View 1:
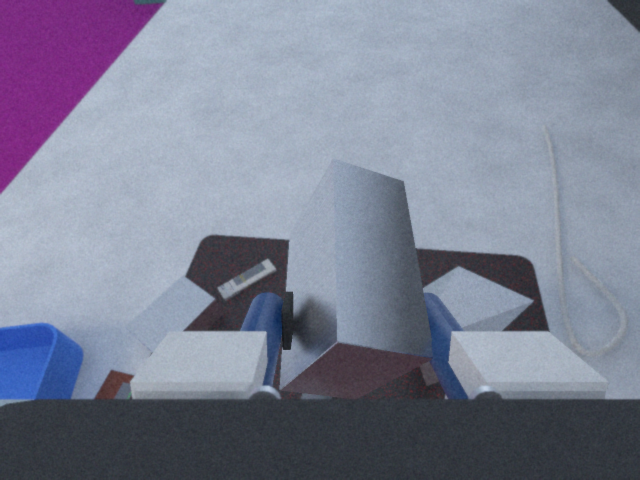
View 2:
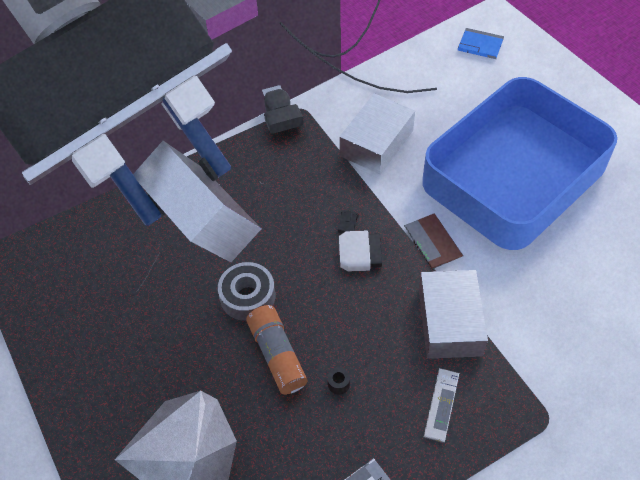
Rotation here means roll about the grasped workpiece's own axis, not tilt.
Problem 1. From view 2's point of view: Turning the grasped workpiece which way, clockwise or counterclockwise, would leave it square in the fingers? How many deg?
Clockwise, 22 deg
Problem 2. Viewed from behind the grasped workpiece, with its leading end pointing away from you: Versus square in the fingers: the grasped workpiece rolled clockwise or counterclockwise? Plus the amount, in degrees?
Clockwise, 22 deg
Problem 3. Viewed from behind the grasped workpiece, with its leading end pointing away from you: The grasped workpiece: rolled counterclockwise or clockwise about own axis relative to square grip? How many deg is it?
Clockwise, 22 deg
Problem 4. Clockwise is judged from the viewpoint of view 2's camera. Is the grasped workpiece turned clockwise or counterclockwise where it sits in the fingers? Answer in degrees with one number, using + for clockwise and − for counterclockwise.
-22
